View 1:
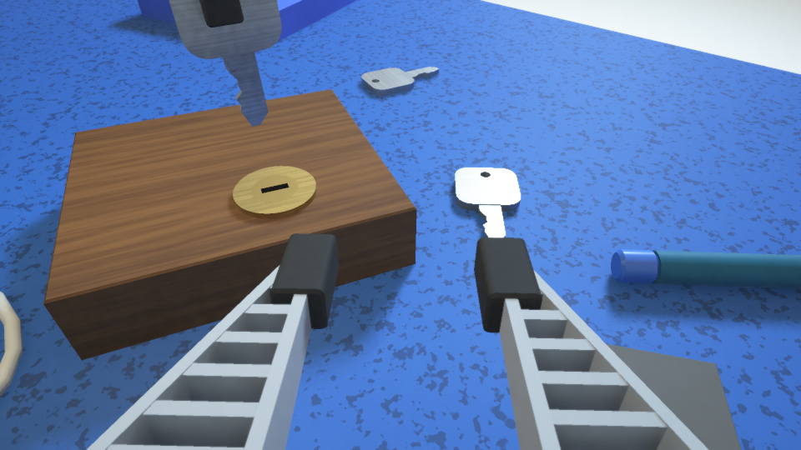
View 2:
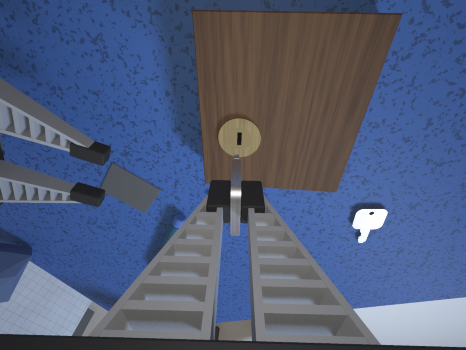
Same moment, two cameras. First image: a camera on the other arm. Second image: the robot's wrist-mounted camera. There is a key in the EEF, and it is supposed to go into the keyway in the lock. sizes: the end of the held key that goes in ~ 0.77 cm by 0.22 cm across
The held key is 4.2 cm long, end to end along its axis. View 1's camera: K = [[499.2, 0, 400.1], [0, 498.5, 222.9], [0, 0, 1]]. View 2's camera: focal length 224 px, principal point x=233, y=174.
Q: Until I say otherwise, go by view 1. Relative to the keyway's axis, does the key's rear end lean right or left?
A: Left
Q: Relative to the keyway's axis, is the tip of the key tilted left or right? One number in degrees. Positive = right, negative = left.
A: +2.4
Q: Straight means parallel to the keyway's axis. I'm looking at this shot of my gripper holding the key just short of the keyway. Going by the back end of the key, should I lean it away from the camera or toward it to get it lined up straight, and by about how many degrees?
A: Toward the camera, 3.7°
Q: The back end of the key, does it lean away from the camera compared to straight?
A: Yes
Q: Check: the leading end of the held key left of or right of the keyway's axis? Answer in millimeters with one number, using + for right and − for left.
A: -1.7
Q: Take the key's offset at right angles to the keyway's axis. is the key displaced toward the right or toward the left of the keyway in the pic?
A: toward the left
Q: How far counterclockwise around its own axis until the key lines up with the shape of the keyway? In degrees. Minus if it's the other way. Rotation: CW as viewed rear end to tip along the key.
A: -0.4
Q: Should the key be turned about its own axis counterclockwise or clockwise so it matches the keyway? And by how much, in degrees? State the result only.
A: Clockwise, 0.4 deg
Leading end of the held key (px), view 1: x=255, y=123
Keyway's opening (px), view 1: x=274, y=188
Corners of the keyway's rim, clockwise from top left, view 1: x=260, y=189, x=287, y=183, x=289, y=187, x=262, y=193
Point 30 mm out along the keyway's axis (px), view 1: x=256, y=92
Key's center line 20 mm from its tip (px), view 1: x=236, y=48
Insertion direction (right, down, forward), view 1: [0.00, 0.77, 0.64]
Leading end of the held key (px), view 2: x=236, y=155
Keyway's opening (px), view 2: x=239, y=138
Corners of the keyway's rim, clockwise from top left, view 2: x=237, y=132, x=241, y=132, x=241, y=145, x=237, y=144
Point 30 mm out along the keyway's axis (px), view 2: x=234, y=168
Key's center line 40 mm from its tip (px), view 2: x=235, y=214
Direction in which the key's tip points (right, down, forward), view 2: [0.02, -0.56, 0.83]
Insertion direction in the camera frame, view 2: [0.09, -0.58, 0.81]
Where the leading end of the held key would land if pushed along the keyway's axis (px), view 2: x=239, y=136
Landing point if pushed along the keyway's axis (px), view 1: x=269, y=189
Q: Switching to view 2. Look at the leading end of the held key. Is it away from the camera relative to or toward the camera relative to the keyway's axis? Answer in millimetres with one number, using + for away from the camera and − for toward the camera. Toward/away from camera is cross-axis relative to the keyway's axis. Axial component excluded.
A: -1.7
